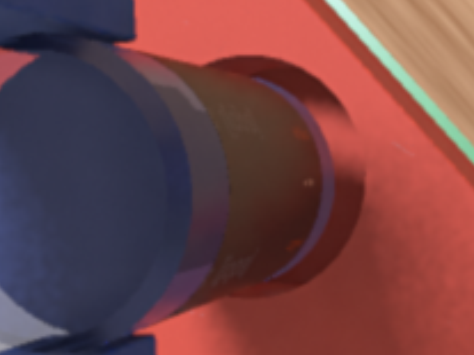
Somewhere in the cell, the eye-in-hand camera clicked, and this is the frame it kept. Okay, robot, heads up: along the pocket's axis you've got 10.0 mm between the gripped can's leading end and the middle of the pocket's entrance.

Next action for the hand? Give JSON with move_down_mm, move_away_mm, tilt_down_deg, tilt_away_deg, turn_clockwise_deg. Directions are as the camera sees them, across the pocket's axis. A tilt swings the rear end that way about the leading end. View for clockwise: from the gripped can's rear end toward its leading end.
{"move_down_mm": -0.5, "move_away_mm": 1.6, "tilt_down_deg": 0, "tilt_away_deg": 0, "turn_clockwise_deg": 0}

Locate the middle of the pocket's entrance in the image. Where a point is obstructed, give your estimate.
(245, 178)

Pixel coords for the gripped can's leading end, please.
(236, 181)

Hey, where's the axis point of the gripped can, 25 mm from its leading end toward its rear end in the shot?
(183, 185)

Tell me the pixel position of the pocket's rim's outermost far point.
(133, 183)

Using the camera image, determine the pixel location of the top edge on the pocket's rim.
(239, 54)

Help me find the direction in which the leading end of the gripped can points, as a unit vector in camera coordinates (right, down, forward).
[0.32, -0.10, 0.94]

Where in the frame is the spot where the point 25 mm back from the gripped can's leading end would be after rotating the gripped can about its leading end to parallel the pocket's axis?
(183, 184)

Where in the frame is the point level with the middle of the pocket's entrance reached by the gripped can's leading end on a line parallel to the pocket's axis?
(254, 180)

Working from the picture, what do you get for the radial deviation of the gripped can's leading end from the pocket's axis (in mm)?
1.7 mm
